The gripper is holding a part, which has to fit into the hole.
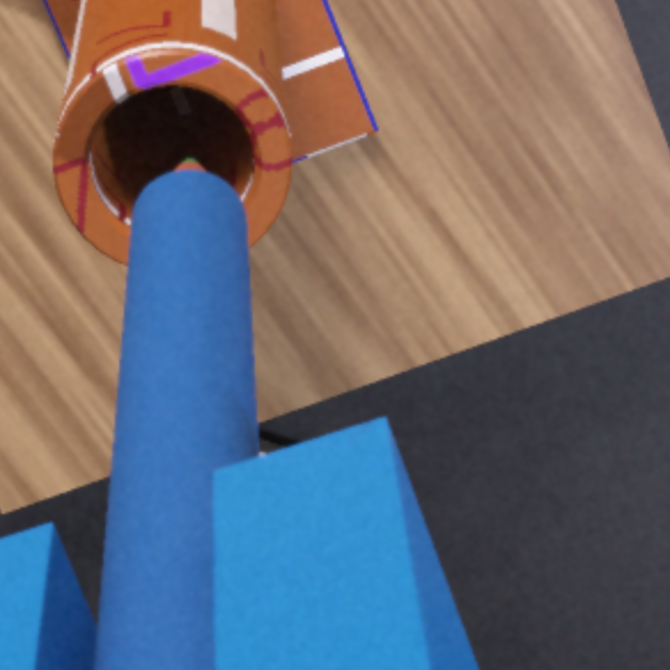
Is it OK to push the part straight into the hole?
Yes. It's lined up and straight, so slide it straight in.
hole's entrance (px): (172, 165)
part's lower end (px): (190, 162)
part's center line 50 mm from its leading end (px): (186, 376)
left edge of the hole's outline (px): (90, 163)
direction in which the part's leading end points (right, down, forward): [0.01, -0.26, 0.97]
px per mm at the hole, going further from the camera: 8.7
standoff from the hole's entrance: 1 mm
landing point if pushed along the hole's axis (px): (190, 159)
